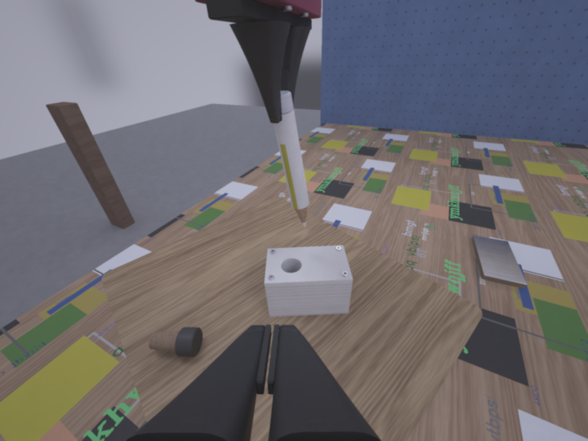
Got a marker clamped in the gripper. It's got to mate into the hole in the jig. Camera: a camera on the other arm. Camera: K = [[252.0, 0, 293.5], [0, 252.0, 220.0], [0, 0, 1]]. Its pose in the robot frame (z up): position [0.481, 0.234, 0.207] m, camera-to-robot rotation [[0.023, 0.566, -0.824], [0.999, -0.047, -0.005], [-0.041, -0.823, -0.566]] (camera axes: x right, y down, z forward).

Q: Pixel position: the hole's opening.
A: (291, 264)
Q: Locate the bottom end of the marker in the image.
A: (304, 226)
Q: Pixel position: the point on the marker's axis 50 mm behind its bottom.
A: (294, 175)
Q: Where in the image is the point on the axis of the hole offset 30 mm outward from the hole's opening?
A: (289, 238)
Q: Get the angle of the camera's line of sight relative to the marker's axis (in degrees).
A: 50.7°
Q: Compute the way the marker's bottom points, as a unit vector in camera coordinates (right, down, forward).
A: [0.17, 0.78, 0.61]
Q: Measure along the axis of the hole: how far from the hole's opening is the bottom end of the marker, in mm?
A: 32.1 mm
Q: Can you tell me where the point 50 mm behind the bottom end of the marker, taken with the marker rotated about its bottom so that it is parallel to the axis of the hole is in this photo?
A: (303, 173)
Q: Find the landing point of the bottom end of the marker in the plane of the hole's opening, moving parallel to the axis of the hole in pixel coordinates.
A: (305, 254)
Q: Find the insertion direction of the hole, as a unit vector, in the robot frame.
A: [0.00, 0.00, -1.00]
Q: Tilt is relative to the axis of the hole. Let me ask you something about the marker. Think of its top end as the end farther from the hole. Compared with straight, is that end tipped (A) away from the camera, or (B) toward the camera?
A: B
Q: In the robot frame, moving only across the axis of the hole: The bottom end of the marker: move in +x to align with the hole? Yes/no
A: Yes
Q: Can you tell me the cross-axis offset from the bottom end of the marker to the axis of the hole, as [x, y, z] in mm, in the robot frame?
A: [13.1, -13.4, 0.0]
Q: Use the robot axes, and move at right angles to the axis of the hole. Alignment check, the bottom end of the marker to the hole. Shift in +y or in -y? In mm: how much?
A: -y, 13.4 mm
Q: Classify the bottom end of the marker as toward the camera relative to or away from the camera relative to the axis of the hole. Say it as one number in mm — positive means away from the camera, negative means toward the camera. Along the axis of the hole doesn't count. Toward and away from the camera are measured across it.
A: 13.2
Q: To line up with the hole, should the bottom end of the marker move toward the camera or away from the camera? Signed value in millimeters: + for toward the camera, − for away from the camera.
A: 13.2
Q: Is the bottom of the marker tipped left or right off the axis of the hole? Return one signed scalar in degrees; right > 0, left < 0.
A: 7.6
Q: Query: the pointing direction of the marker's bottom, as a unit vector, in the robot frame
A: [-0.06, 0.13, -0.99]
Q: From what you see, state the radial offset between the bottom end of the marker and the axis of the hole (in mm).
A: 18.8 mm
